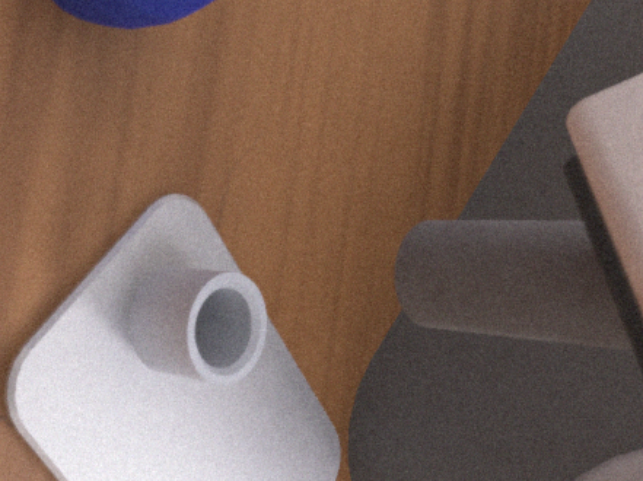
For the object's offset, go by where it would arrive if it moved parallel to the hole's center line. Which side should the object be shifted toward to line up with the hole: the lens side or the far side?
the far side
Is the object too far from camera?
No
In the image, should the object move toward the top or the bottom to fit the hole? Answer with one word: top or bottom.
bottom
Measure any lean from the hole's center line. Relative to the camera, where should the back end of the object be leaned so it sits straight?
Away from the camera
